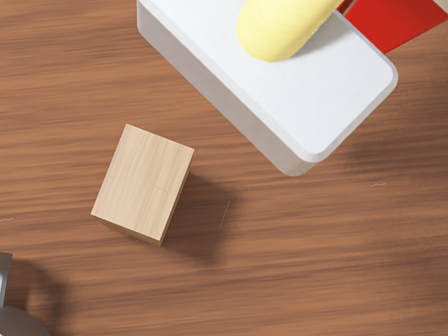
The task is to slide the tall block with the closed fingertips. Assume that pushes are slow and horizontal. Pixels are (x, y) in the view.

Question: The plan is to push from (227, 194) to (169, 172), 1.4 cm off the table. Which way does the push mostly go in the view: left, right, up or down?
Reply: left

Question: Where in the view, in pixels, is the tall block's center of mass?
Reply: (144, 190)

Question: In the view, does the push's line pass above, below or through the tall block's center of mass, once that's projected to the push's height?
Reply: Above it

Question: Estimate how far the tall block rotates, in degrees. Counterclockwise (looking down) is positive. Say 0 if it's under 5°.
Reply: 31
